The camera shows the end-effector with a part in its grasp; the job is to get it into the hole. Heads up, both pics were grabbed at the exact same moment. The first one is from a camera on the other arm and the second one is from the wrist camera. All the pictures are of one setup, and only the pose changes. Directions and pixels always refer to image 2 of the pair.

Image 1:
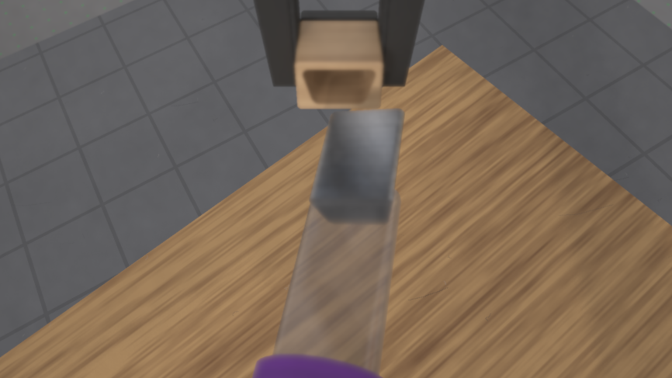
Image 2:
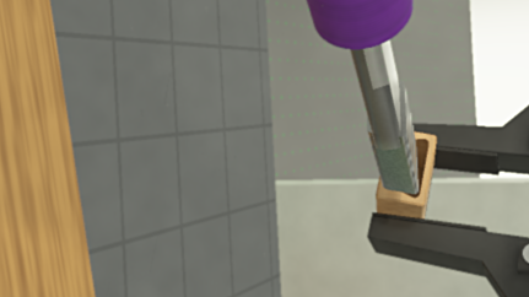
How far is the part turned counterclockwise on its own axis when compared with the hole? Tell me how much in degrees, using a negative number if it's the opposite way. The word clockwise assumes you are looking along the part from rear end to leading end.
13
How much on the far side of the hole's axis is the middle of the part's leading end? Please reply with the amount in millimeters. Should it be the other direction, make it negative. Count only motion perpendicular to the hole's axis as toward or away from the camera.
-5.9
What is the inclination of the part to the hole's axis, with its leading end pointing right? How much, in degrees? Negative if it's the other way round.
8
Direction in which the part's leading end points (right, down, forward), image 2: [0.20, 0.64, 0.75]

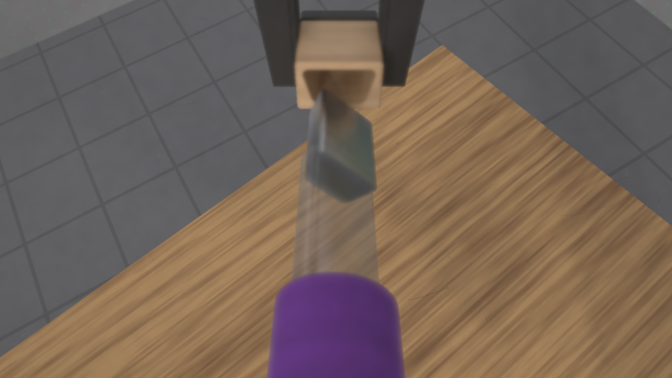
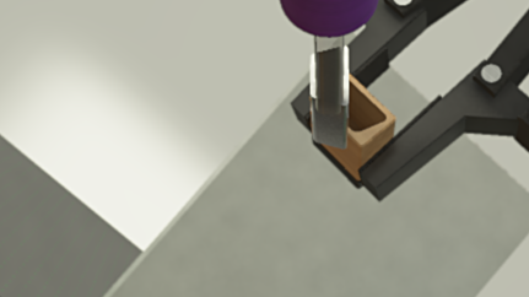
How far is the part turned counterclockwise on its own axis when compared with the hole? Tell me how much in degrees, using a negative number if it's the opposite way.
-42
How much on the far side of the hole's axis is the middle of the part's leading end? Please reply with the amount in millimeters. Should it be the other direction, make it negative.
-4.4
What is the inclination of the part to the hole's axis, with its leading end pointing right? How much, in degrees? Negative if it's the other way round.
0
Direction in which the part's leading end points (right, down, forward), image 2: [0.00, 0.50, 0.87]

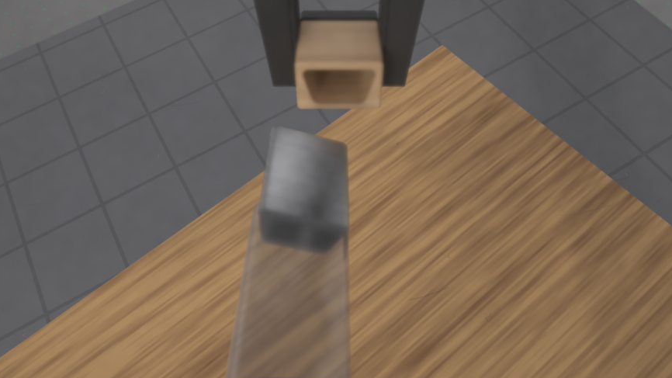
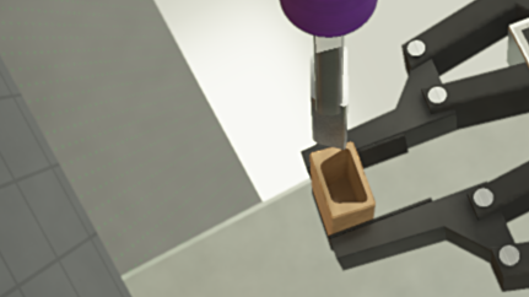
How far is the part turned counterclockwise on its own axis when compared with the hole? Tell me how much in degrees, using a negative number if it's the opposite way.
-18
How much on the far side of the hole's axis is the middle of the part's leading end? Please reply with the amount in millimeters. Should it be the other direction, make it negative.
5.4
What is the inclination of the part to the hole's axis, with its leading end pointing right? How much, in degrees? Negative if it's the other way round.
0
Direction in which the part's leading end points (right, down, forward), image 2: [0.00, 0.50, 0.86]

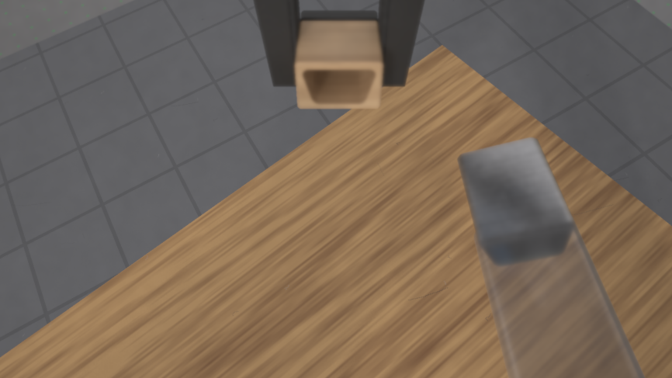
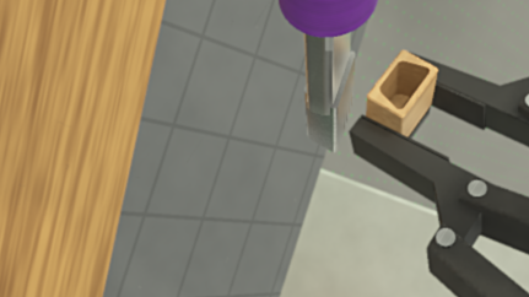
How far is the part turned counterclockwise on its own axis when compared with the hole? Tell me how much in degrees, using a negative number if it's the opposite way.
18
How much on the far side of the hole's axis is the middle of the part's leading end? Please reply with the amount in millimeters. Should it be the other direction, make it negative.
-23.9
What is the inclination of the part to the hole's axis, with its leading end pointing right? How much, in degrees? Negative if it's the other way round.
0
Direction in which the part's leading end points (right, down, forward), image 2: [0.00, 0.50, 0.86]

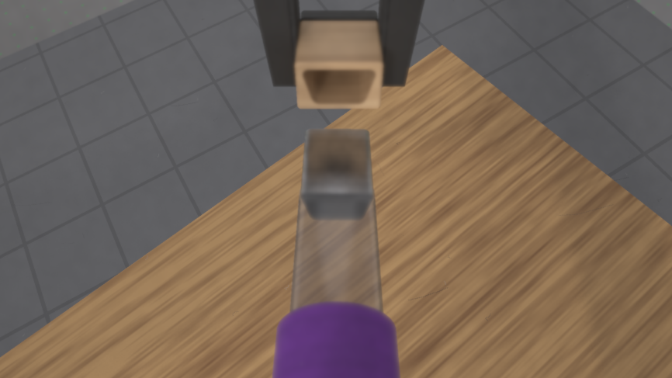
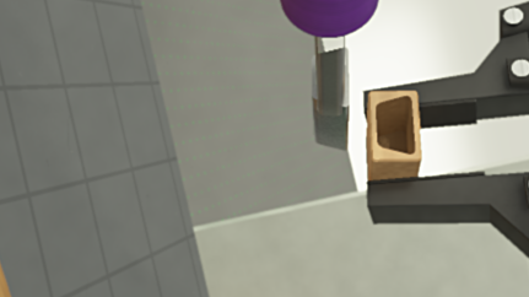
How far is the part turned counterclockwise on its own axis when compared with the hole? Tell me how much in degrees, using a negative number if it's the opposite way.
-1
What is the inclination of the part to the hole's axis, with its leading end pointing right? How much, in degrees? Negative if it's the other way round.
0
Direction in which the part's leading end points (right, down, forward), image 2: [0.01, 0.51, 0.86]
